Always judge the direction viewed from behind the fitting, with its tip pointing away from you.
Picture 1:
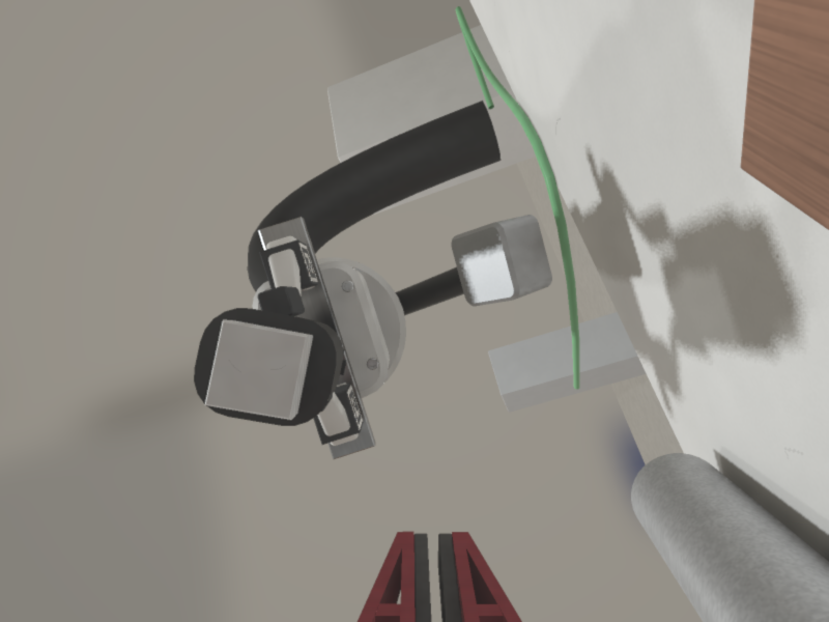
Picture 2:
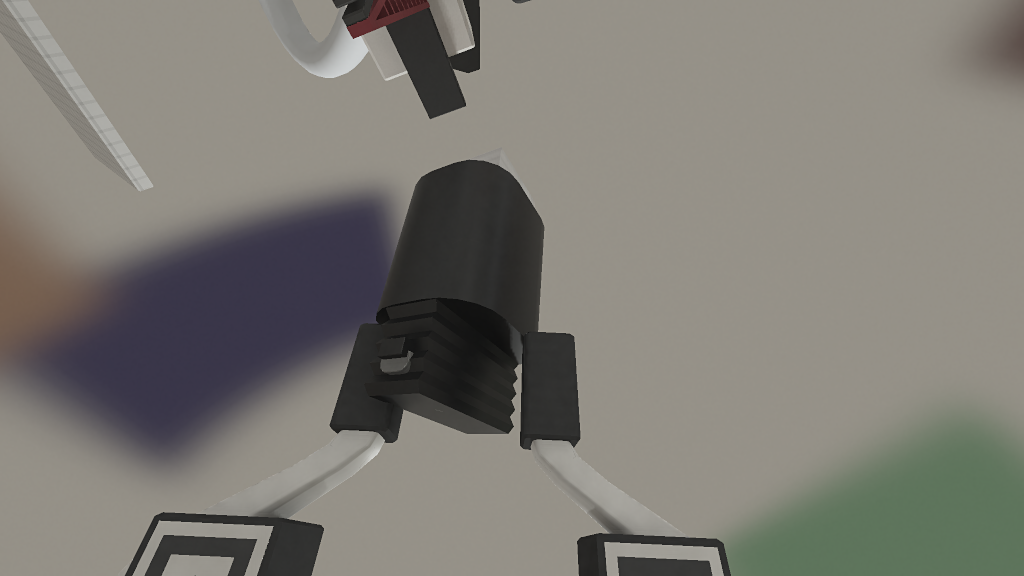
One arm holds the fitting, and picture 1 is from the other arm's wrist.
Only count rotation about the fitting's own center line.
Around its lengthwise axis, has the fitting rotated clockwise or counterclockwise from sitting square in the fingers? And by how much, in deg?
Counterclockwise, 28.6°
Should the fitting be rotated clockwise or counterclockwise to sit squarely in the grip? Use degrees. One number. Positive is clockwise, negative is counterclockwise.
28.6
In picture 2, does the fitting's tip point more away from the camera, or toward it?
Away
